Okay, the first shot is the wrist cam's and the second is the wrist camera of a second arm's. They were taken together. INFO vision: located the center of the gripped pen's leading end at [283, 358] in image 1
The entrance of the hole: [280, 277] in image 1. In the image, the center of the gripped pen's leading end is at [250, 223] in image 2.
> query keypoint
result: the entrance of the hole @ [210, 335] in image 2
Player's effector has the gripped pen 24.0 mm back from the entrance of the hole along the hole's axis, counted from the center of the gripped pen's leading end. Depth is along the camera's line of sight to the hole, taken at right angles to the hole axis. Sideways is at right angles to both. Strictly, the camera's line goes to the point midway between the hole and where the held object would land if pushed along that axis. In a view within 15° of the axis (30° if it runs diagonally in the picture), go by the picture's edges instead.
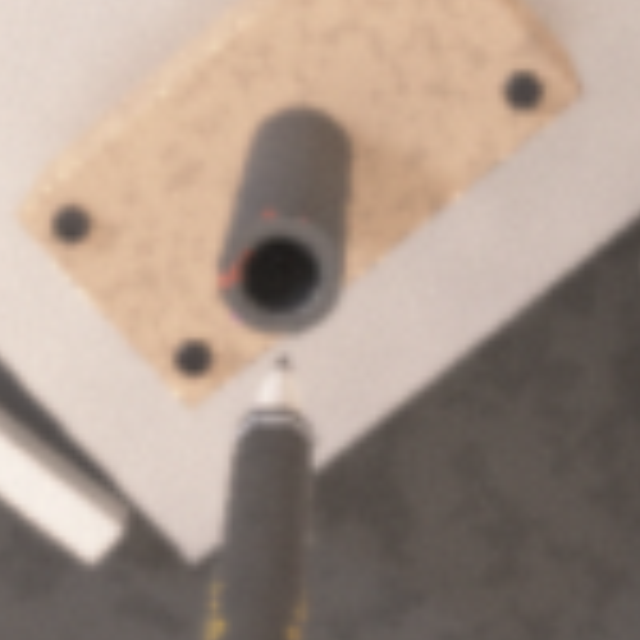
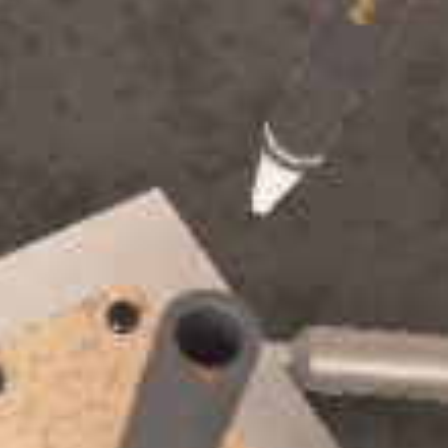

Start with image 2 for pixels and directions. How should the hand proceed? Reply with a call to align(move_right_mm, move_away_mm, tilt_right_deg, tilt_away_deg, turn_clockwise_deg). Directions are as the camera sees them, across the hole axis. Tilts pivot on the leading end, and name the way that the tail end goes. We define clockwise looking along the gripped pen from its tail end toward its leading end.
align(0.1, -1.6, -5, -1, 0)
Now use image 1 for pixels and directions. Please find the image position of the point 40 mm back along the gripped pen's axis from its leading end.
[260, 580]
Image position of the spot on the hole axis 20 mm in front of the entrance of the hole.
[268, 342]
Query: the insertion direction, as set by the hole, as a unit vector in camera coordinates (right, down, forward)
[0.04, -0.19, 0.98]
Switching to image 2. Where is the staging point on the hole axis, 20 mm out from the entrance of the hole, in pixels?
[240, 252]
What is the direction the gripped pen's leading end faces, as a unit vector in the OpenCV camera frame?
[-0.15, 0.56, 0.81]
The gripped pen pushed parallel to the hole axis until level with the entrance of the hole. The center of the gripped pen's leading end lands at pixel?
[213, 324]
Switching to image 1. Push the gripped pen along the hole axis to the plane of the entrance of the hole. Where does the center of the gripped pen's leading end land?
[295, 279]
